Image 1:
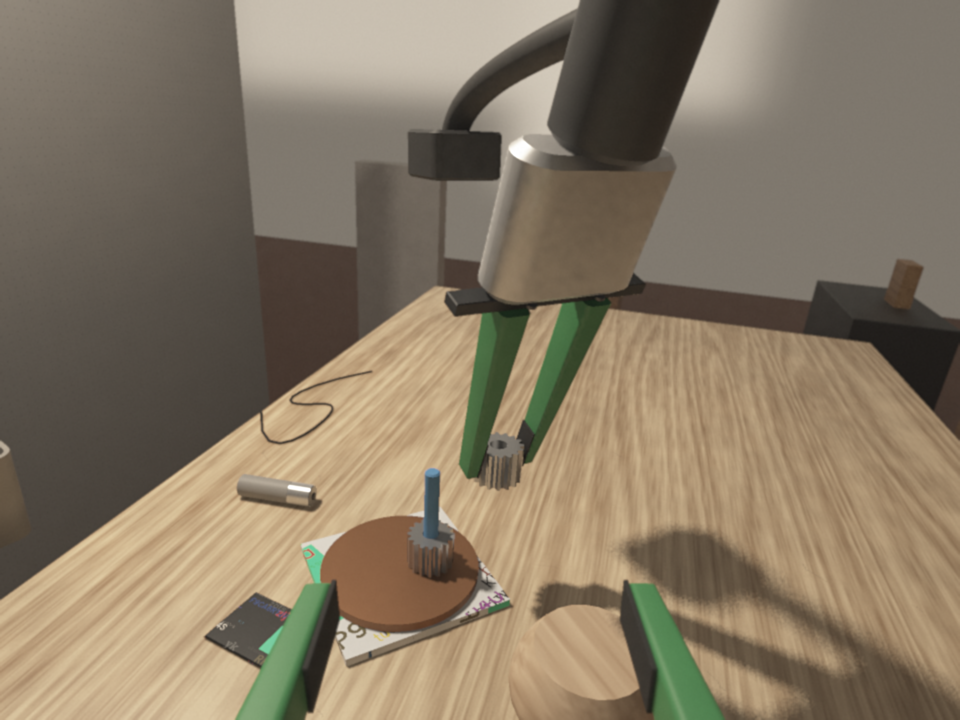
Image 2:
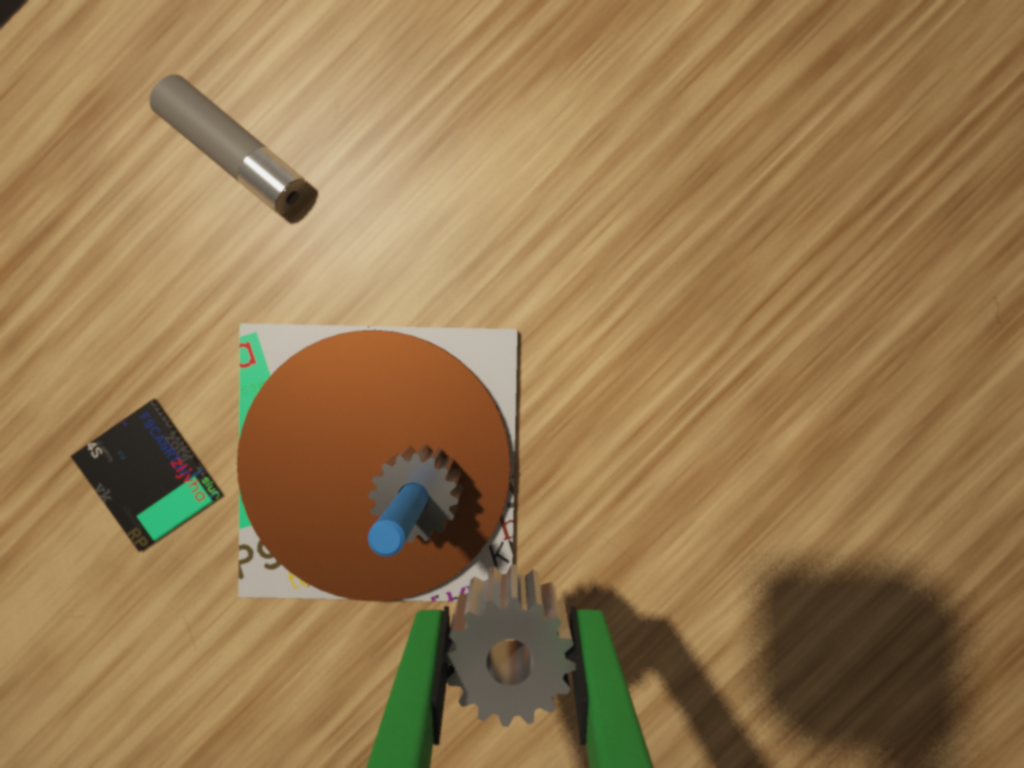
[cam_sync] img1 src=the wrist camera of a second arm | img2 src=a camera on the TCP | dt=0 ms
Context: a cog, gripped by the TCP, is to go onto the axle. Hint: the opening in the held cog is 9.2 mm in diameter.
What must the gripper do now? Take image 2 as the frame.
Shift the cog 31.9 mm left and 10.5 mm toward the camera. Then push it straight on.
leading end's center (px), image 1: (496, 476)
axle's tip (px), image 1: (432, 471)
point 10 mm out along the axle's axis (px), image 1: (433, 454)
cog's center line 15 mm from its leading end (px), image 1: (498, 451)
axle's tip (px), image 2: (385, 539)
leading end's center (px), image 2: (509, 620)
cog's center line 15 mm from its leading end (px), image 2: (509, 652)
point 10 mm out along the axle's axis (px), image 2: (376, 553)
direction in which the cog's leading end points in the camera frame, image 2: [0.00, -0.04, 1.00]
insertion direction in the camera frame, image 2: [0.00, -0.04, 1.00]
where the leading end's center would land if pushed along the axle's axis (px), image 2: (509, 620)
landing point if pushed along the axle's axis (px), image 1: (496, 476)
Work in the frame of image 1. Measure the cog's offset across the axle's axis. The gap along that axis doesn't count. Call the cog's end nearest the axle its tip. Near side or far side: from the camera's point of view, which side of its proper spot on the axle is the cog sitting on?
Near side
